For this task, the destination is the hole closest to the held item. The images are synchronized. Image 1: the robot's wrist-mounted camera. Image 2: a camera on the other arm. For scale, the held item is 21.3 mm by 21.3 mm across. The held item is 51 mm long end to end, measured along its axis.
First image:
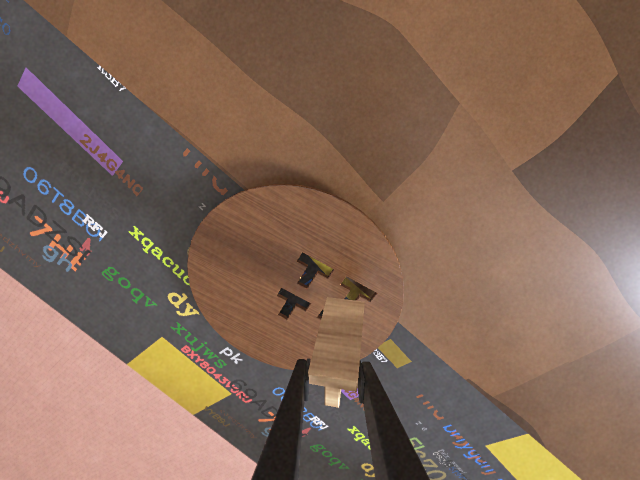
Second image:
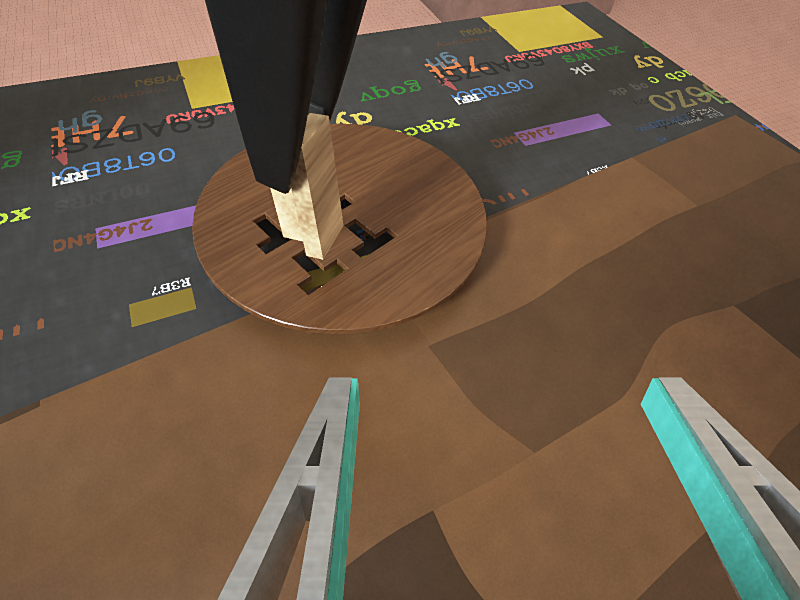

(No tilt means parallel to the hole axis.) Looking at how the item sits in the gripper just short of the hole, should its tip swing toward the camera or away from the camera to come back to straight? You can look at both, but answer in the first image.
Its tip should swing 5° away from the camera.

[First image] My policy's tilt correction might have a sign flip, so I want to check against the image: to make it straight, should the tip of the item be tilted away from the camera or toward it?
The tip should be tilted away from the camera.

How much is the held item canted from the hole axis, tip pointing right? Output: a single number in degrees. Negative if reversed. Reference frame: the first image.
2

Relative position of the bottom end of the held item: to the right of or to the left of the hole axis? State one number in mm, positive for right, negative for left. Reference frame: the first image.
-3.6

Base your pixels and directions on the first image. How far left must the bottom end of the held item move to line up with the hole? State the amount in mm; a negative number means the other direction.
-3.6

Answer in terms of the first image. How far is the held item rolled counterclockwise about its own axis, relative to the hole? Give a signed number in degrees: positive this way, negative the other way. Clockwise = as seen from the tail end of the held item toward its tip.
28

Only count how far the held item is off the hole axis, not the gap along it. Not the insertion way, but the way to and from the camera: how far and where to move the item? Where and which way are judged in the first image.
1.4 mm closer to the camera

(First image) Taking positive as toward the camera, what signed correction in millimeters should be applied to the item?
+1.4 mm

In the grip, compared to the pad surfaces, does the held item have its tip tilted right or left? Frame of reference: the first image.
right
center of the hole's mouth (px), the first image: (352, 297)
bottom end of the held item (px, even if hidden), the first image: (344, 312)
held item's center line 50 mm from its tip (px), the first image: (332, 391)
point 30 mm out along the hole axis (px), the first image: (349, 330)
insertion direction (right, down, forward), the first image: [0.15, -0.44, 0.89]
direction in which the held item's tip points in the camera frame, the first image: [0.19, -0.51, 0.84]
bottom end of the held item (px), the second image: (310, 237)
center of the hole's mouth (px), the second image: (312, 266)
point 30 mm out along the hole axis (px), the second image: (305, 216)
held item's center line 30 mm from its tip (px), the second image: (297, 177)
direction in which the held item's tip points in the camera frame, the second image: [0.01, 0.64, 0.76]
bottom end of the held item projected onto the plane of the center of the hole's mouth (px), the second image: (313, 259)
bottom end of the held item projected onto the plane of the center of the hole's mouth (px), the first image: (346, 298)

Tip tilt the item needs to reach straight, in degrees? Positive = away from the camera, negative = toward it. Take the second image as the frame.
+5°

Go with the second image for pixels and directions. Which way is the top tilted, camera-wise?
Away from the camera.

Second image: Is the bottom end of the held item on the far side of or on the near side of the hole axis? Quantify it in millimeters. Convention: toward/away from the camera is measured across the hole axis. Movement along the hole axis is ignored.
far side, 3.8 mm
